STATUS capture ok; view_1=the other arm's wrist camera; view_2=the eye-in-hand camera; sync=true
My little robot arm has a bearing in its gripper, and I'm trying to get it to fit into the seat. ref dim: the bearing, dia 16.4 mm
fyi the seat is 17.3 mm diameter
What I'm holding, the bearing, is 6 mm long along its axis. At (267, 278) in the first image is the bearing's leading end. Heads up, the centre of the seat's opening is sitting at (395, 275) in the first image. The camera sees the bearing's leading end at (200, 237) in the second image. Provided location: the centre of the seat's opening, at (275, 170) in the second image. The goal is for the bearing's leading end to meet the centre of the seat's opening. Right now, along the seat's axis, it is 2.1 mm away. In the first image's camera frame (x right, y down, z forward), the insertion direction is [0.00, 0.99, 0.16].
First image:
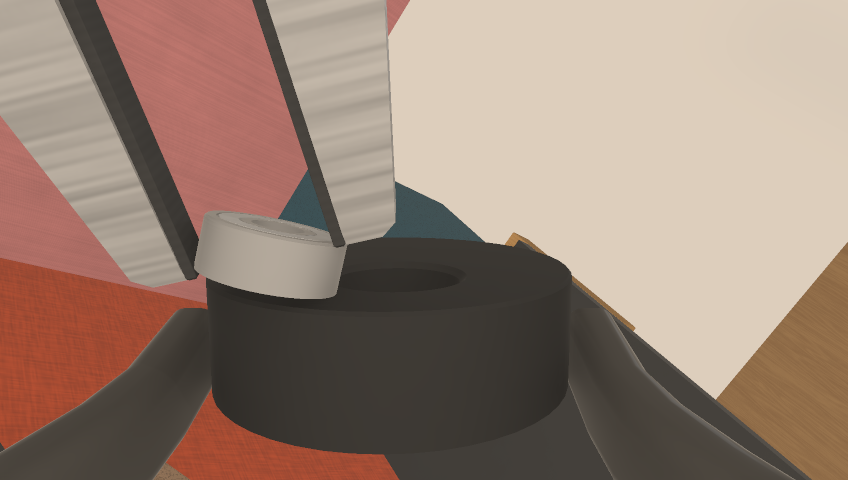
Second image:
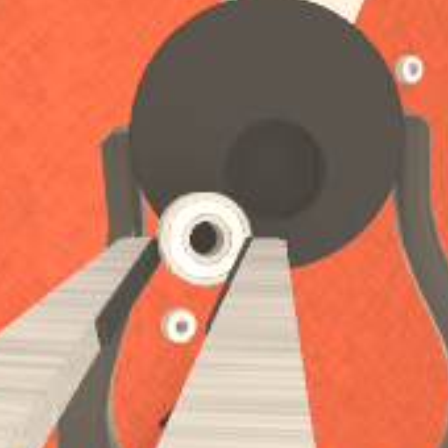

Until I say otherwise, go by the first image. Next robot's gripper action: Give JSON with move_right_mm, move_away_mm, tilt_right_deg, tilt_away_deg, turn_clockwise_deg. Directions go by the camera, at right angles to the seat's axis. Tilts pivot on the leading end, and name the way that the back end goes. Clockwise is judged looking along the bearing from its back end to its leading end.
{"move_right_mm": 15.9, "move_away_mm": 9.0, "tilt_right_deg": -14, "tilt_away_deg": -2, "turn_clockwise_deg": 0}
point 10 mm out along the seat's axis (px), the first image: (395, 200)
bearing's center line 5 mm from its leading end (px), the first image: (276, 236)
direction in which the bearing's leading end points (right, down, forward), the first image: [-0.23, 0.97, 0.09]
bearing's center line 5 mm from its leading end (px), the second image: (205, 238)
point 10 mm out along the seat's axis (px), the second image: (277, 173)
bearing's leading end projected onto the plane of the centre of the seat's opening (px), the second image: (200, 236)
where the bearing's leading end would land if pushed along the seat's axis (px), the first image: (268, 295)
